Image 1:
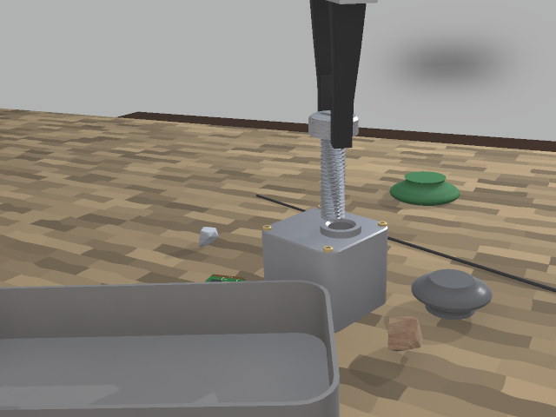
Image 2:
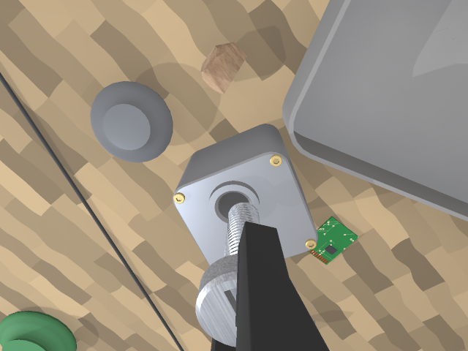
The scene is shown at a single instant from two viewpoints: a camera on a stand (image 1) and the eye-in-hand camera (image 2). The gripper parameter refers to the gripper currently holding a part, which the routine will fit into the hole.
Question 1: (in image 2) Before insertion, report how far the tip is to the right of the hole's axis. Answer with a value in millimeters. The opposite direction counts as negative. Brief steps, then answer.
Tip at (243, 215), hole at (233, 207)
Gap along the axis ≈ 5.8 mm
Pushed straight in, it lands at (243, 209)
Its miss has a component of 10.1 px to the right
Scale that way ≈ 1.91 px/mm
Offset = 10.1 / 1.91 = 5.3 mm
So: 5.3
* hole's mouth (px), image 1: (340, 224)
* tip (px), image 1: (332, 216)
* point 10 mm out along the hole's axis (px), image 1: (340, 209)
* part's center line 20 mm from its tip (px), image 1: (332, 187)
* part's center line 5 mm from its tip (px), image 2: (243, 220)
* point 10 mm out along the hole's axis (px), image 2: (232, 217)
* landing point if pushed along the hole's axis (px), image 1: (332, 225)
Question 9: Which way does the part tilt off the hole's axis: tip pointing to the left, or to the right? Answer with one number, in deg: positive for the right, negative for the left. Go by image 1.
-1
